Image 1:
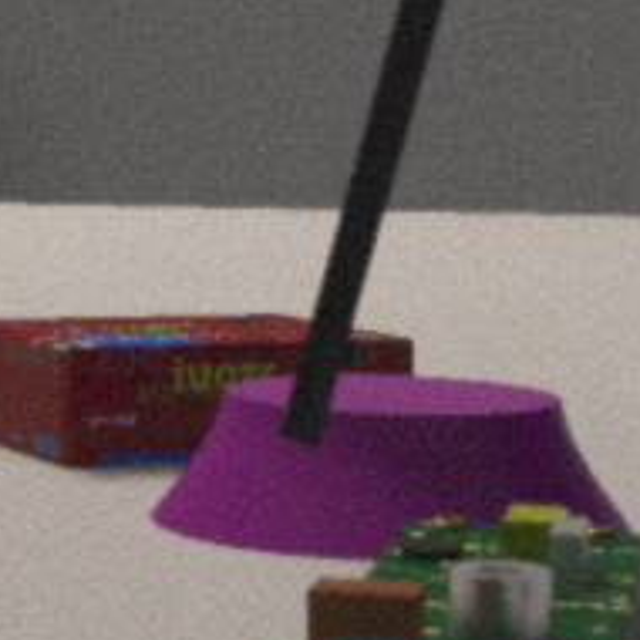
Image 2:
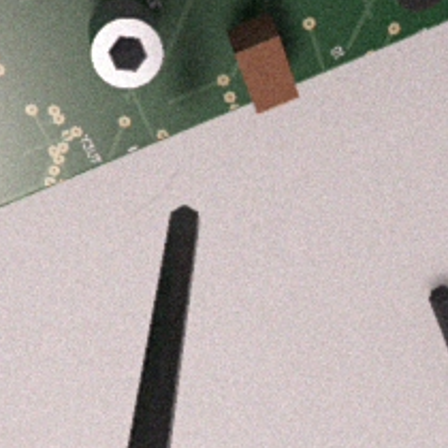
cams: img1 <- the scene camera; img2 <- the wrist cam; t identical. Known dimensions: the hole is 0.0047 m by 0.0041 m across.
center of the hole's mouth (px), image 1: (501, 569)
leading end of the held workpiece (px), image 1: (297, 442)
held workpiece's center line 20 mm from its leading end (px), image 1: (359, 223)
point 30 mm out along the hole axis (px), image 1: (514, 225)
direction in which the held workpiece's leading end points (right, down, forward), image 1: [-0.28, 0.96, 0.10]
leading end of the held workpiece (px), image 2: (185, 218)
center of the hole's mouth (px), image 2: (127, 54)
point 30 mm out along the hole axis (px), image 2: (156, 180)
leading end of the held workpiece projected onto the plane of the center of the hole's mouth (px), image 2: (175, 178)
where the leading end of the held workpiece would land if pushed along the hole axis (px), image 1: (295, 555)
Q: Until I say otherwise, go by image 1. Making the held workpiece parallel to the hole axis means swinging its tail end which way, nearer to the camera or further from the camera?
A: nearer
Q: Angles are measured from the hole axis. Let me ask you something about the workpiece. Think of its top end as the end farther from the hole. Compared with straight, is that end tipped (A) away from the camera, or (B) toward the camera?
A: A
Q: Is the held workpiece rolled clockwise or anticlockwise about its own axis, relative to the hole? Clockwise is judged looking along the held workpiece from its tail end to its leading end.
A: clockwise
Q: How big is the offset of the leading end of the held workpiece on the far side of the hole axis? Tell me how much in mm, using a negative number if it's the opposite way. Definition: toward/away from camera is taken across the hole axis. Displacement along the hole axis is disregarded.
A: +4
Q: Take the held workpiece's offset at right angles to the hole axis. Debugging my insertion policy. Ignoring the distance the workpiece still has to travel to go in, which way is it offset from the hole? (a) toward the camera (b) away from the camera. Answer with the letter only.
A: b
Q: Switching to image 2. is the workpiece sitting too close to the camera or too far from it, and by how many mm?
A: too far from the camera, 19 mm
